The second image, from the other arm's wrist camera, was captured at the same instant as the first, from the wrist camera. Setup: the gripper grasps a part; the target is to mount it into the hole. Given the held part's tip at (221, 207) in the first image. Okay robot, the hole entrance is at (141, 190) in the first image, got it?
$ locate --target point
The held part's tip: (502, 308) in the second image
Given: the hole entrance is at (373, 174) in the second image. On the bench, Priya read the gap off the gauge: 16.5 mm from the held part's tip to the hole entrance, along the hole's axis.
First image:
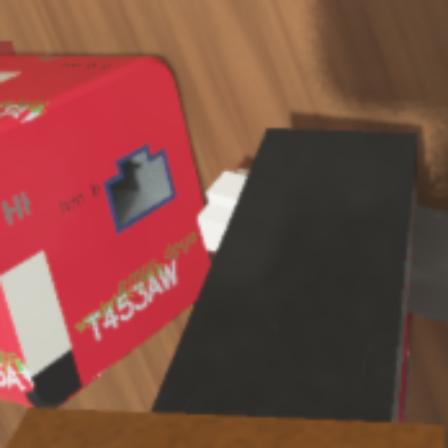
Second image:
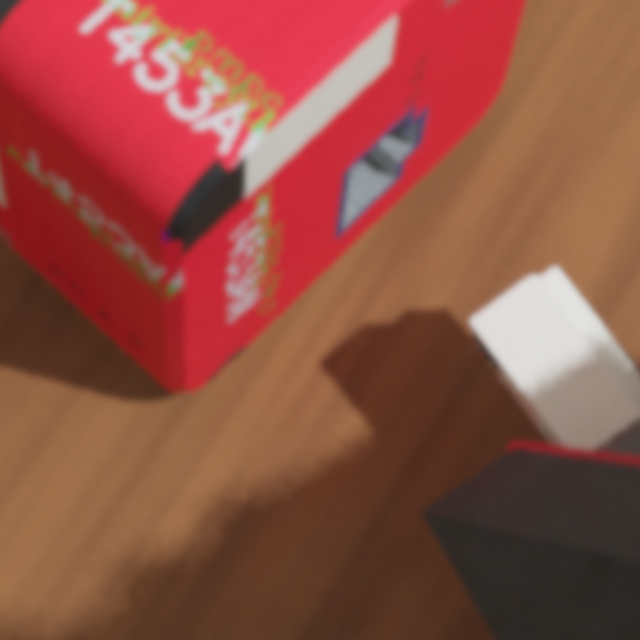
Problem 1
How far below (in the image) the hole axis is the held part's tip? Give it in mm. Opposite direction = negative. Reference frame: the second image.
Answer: 1.5
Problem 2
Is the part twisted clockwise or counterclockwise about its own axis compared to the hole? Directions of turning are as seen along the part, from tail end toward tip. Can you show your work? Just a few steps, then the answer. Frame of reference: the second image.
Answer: Across its tip, its midline runs from (461, 338) to (544, 277)
Matched to the hole, that would run from (461, 335) to (543, 281)
So it's rolled about 15° counterclockwise
Answer: Counterclockwise
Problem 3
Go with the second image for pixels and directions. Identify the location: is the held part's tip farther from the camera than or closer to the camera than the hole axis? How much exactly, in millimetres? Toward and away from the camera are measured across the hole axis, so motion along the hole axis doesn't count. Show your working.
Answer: The second image: tip at (502, 308), hole at (373, 174)
The first image: tip at (221, 207), hole at (141, 190)
Let g be the gap along the axis, d the offset away from the second image's camera, and s the offset downward in the second image
s ≈ 1.5 mm
In the second image it looks 15.8 mm out along the axis: 0.97 g + 0.25 d = 15.8
In the first image it looks 1.5 mm across the axis (down is positive): -0.77 d + 0.63 s = 1.5
Solving: g = 16.5 mm, d = -0.7 mm
Answer: Closer, 0.7 mm
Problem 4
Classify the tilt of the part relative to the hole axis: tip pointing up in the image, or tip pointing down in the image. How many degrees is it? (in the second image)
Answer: Up, 12°
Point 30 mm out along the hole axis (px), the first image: (290, 205)
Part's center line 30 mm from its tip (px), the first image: (397, 253)
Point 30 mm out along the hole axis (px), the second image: (637, 398)
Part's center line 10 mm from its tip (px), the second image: (573, 401)
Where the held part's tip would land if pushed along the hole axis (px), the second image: (360, 186)
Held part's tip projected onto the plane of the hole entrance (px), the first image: (143, 199)
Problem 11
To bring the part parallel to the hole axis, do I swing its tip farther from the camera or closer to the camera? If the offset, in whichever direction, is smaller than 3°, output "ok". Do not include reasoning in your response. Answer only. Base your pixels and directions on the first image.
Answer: Farther
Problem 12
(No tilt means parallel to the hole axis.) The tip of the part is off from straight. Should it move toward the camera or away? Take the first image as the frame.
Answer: away
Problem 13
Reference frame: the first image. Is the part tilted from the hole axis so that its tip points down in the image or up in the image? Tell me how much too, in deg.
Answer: Up, 7°
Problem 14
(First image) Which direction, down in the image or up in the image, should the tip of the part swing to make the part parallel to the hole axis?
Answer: Down
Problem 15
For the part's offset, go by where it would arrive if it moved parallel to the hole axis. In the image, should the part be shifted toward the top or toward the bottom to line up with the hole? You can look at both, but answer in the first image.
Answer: Toward the top
